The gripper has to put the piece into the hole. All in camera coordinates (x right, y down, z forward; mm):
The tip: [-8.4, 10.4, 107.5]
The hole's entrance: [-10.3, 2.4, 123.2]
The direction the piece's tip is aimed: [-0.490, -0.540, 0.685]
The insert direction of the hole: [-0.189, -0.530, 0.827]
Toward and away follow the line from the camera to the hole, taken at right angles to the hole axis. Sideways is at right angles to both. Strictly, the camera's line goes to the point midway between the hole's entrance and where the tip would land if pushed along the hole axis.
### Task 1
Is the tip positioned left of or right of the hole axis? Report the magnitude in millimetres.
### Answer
Left, 1.3 mm
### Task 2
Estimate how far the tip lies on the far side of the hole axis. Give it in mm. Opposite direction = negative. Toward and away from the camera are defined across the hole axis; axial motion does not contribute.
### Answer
-1.9
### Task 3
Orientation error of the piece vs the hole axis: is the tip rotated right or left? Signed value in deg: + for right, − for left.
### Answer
-18
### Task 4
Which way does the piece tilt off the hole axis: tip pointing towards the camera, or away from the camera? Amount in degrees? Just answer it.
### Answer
Towards, 7°
